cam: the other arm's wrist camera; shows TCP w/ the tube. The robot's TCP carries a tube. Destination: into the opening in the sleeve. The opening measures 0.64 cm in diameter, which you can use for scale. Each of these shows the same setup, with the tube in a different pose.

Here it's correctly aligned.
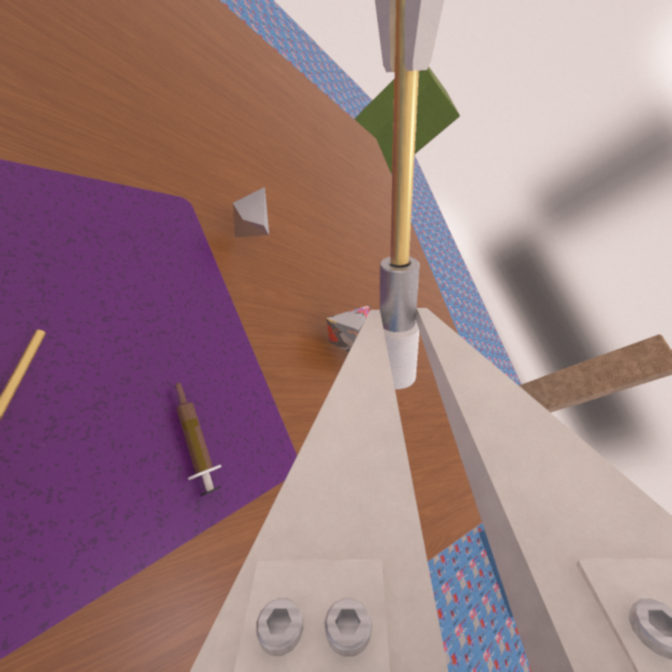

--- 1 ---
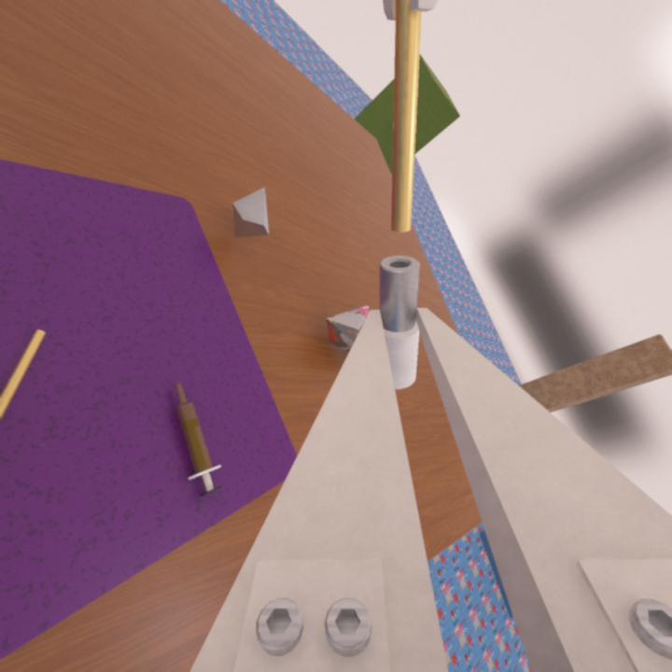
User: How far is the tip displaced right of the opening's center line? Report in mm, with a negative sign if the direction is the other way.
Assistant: 0
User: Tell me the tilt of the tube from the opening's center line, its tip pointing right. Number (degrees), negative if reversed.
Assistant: 0
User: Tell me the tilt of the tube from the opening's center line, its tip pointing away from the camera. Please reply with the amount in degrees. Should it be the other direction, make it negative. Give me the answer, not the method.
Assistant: 0
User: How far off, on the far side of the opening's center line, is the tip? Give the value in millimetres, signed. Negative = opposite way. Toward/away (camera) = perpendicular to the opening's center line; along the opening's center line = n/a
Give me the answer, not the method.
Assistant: 0
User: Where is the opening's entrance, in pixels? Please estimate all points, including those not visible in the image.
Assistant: (399, 263)

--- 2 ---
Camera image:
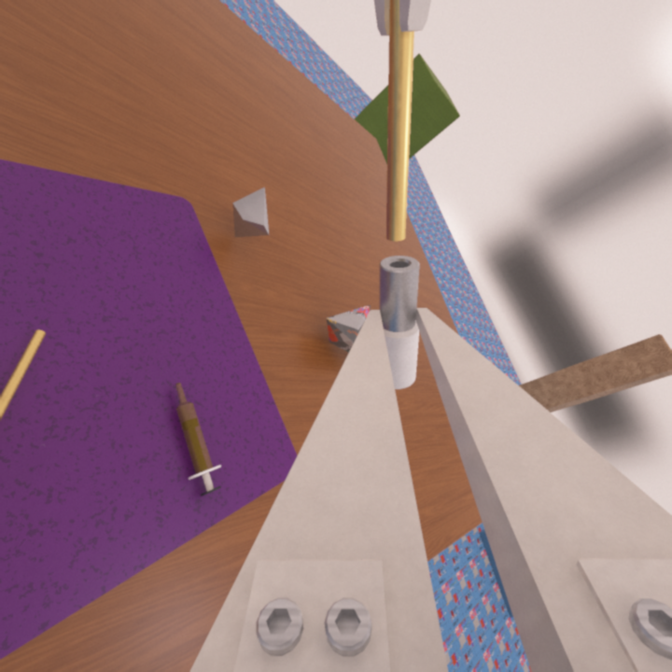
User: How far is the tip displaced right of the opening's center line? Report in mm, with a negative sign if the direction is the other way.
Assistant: -1
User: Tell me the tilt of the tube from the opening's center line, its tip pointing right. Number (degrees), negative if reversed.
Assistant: 0
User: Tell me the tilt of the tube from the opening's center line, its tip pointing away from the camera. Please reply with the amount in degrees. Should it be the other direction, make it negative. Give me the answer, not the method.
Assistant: 0
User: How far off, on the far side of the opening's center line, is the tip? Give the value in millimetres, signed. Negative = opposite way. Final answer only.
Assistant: +1
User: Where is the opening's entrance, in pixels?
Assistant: (399, 263)

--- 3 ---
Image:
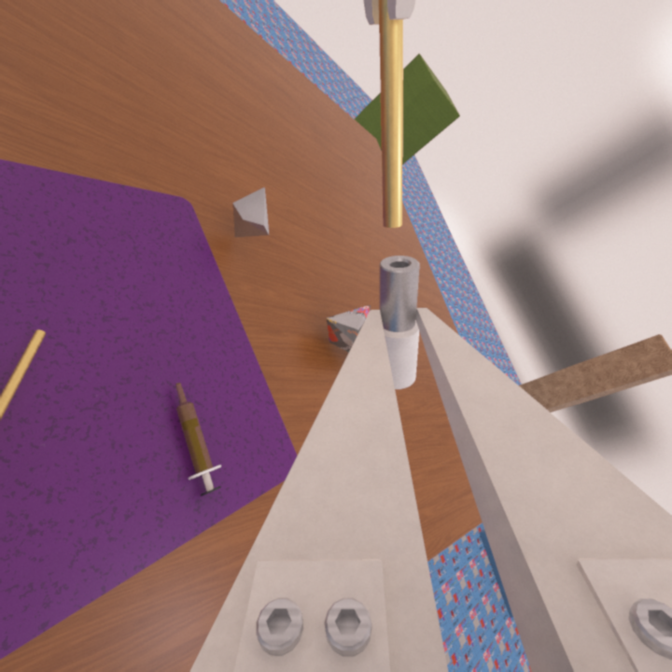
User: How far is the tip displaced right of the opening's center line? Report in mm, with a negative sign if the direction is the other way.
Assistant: -3
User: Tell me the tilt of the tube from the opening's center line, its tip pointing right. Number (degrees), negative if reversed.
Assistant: +2
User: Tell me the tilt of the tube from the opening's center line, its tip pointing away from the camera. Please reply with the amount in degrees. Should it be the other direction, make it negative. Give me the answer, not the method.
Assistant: -3
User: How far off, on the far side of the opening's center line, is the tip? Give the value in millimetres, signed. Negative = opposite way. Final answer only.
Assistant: +4
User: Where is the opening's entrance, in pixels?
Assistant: (399, 263)

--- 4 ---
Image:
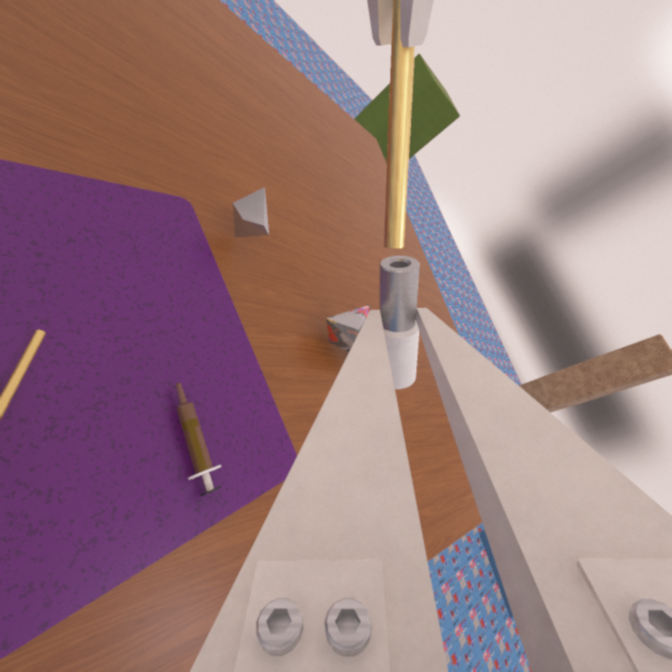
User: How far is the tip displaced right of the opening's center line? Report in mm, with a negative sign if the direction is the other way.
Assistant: -2
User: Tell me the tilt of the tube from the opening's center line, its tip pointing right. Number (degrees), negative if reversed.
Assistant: -1
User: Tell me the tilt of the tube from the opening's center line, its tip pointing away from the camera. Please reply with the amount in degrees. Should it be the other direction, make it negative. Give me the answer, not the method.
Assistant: -15
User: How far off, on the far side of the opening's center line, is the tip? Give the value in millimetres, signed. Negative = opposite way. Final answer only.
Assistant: -6
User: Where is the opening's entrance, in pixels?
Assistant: (399, 263)

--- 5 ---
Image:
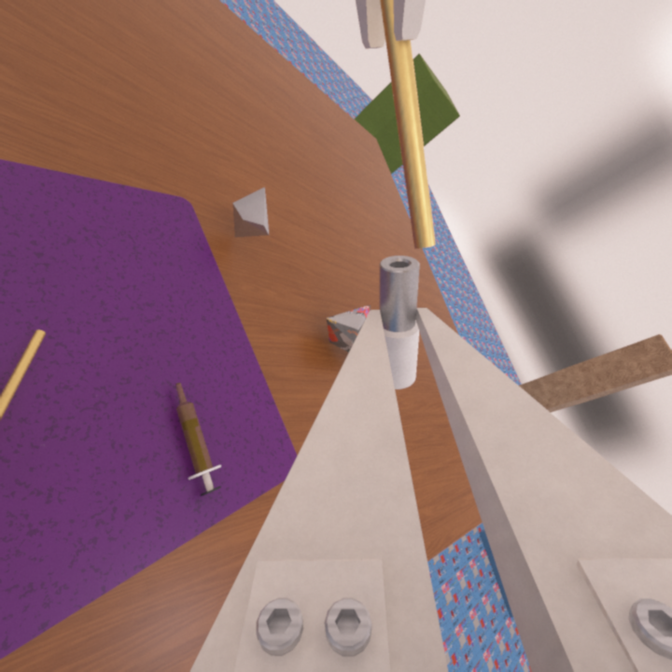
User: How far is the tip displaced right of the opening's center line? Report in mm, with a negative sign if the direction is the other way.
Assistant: +8
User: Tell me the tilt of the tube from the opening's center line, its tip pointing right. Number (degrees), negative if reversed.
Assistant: +11
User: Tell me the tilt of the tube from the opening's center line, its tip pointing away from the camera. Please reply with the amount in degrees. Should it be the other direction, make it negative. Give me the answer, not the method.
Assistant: -15
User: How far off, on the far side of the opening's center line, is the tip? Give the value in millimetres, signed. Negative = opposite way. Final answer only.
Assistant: -9
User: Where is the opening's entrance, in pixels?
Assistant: (399, 263)

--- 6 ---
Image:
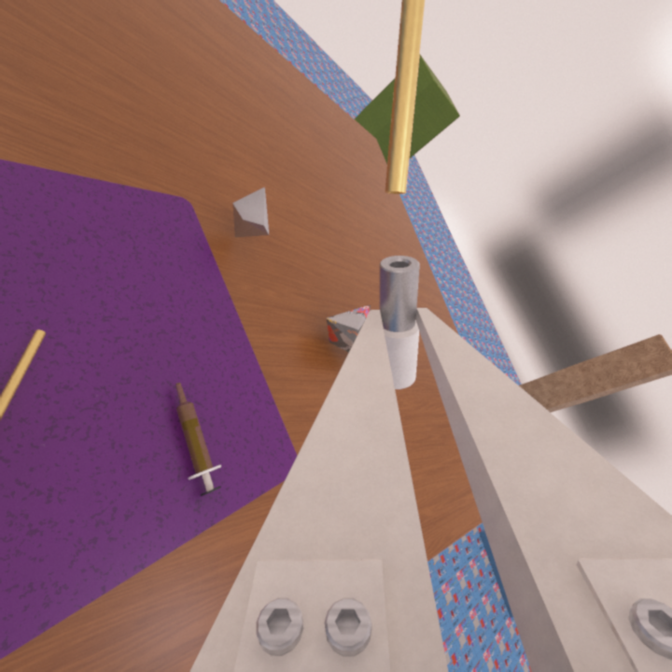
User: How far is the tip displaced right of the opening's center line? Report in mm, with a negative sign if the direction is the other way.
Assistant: -2
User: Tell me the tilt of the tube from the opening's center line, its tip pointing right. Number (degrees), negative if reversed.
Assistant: -4
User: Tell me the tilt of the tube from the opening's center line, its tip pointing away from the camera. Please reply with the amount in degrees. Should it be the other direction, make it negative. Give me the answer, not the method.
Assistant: -21
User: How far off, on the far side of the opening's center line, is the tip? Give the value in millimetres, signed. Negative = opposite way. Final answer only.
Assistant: -1
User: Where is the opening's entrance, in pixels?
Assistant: (399, 263)

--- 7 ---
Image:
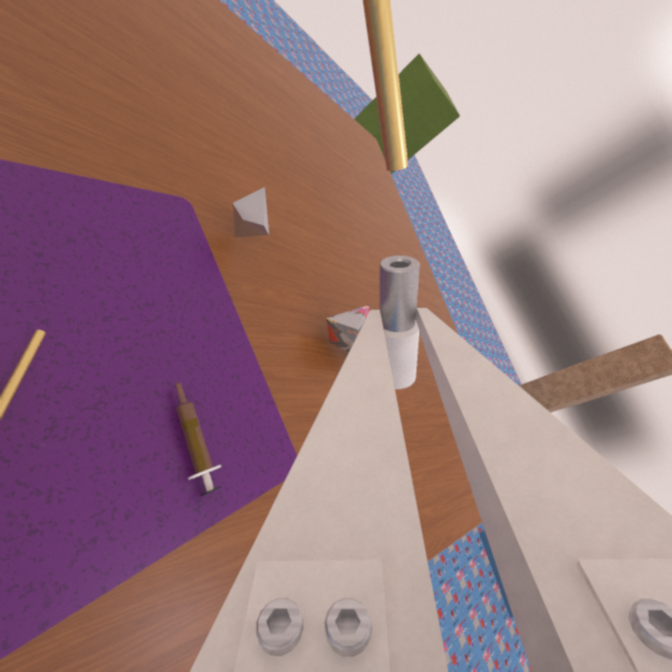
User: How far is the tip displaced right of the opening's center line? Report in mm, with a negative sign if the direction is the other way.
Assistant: -2
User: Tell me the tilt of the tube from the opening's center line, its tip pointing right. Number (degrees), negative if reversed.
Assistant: +9
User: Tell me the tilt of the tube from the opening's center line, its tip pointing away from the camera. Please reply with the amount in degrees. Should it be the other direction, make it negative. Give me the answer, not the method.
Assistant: +7
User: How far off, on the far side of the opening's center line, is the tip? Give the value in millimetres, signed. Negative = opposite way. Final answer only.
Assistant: -1
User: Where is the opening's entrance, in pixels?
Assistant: (399, 263)
